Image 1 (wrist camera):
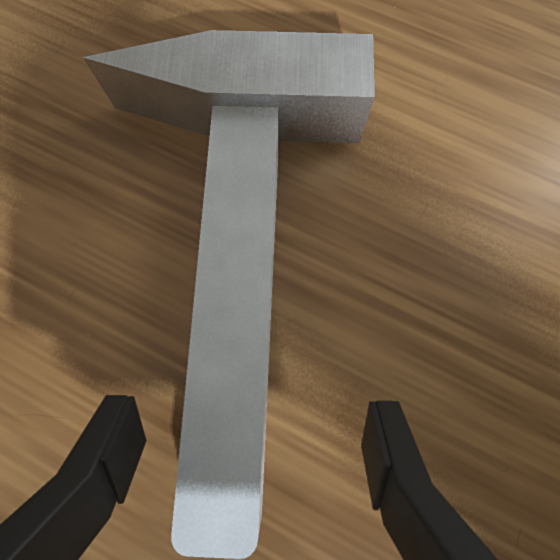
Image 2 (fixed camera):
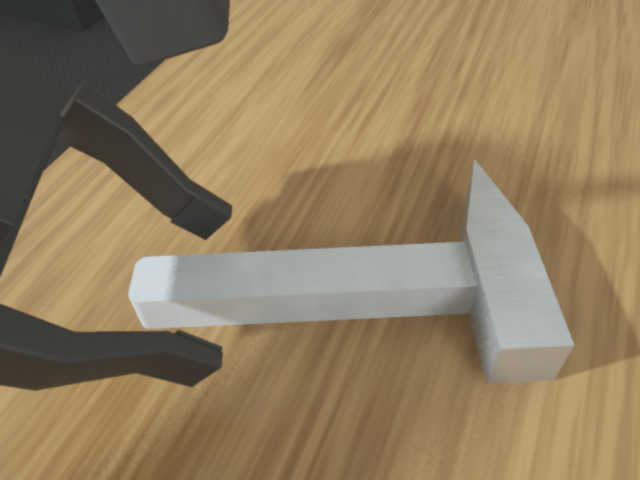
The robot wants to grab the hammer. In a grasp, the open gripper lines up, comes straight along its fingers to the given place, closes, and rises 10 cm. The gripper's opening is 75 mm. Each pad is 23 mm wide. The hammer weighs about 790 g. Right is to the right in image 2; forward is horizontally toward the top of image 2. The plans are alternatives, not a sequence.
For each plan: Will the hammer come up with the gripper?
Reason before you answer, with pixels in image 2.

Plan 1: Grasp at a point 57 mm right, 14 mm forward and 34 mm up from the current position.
Open fingertips: (326, 159) and (339, 281)
Their height above the table: 61 mm
Way in: clear.
Between the pads: nothing. They close 43 mm to the side of it.
Answer: No.

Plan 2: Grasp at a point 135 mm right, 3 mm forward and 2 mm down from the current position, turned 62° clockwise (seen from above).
Open fingertips: (434, 315) and (552, 247)
Their height above the table: 25 mm
Way in: clear.
The fingers overlap it by 19 mm from their tips.
They meet a corner or a slope.
That's too steep for friction to hold.
Answer: No.
